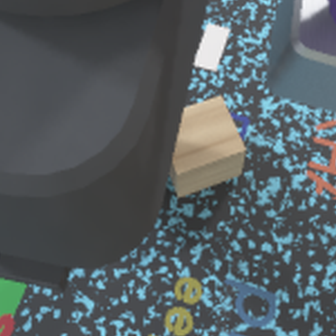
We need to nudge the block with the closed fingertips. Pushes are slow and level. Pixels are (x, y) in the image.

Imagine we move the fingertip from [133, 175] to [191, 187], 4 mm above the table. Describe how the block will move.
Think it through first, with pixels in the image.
In the image, it goes mostly right.
The center of mass is at [199, 147]. Projected to the push's height, it's at [199, 156].
The push's line passes below the center of mass.
Pushing right, below the center of mass, turns it counterclockwise.
Answer: It slides, and turns counterclockwise by about 30° (seen from above).
